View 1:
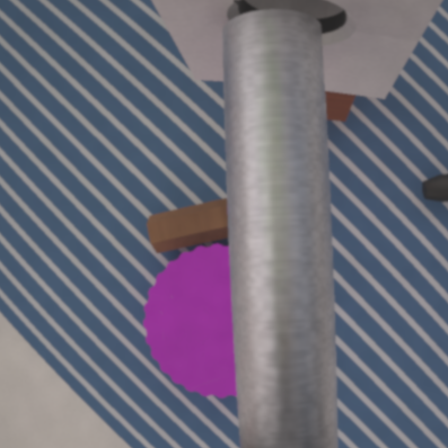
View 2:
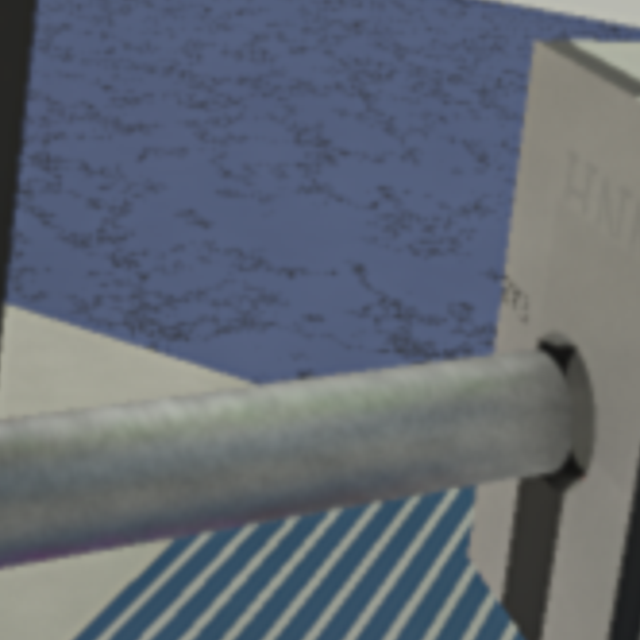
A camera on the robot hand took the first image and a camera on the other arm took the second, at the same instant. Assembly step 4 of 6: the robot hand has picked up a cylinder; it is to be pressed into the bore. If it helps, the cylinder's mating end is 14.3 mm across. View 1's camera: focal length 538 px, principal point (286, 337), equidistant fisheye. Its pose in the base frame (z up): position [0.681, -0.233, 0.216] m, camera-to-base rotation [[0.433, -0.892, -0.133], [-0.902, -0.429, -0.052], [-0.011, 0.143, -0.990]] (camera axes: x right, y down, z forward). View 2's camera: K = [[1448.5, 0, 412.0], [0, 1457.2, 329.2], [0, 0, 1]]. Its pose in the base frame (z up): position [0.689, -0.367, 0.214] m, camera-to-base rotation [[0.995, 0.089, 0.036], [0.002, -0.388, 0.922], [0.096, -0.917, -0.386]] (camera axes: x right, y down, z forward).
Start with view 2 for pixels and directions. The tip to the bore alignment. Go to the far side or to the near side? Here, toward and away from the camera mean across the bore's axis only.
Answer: near side
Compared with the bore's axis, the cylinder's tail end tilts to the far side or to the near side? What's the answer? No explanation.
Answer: near side
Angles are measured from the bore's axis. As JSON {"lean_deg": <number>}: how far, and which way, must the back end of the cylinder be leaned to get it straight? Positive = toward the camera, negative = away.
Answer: {"lean_deg": -8}
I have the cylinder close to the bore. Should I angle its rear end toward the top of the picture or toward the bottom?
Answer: Top
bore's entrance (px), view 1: (291, 21)
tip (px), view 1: (271, 30)
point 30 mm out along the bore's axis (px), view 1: (266, 222)
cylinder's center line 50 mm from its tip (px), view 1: (286, 373)
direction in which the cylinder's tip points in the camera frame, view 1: [-0.04, -0.99, -0.14]
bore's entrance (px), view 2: (558, 412)
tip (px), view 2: (538, 411)
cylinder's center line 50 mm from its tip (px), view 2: (119, 475)
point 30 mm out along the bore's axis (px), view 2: (306, 430)
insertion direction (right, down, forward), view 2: [0.94, -0.04, 0.34]
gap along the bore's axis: 1.2 mm
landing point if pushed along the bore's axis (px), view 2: (548, 410)
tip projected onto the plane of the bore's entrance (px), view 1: (272, 23)
